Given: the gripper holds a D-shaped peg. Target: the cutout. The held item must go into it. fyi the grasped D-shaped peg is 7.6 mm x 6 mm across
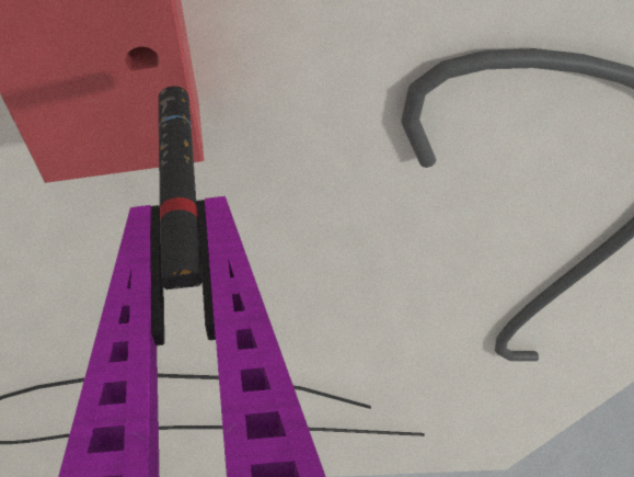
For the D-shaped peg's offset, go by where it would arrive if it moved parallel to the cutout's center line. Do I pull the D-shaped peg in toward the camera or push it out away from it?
Pull it in toward the camera, 2 mm.

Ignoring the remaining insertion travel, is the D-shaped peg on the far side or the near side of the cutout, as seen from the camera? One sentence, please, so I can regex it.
It is on the far side.

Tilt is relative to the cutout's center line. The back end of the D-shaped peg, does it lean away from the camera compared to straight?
No

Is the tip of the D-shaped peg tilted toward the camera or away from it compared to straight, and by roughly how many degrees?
Away from the camera, 3°

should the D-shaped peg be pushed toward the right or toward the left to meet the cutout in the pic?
toward the left
